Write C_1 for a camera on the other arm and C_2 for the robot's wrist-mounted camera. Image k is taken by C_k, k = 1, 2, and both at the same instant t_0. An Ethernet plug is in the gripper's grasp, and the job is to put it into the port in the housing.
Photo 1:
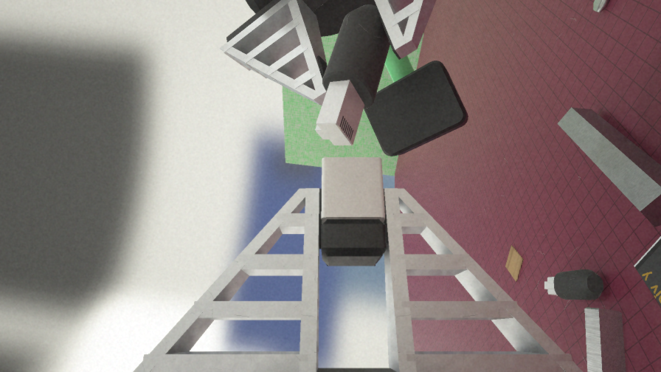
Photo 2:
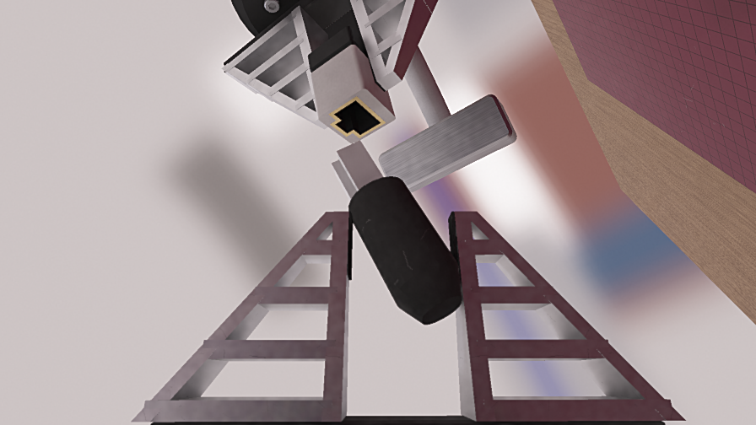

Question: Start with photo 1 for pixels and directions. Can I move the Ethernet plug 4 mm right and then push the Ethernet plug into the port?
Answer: No. Swing the Ethernet plug's rear end 16 degrees left, pivoting on its tip. Turn it 27 degrees counterclockwise, as seen from its rear end. Then make that move, and guide it straight in.
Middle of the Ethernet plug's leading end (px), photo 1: (334, 135)
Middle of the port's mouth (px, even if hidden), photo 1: (350, 170)
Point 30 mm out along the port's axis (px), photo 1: (348, 82)
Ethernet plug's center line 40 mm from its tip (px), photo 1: (367, 31)
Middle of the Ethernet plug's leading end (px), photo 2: (352, 159)
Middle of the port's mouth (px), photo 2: (358, 118)
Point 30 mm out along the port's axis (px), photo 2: (380, 216)
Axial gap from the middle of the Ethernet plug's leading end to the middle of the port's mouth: 11 mm
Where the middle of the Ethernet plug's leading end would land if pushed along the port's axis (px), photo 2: (345, 126)
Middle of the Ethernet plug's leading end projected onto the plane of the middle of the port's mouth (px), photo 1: (334, 170)
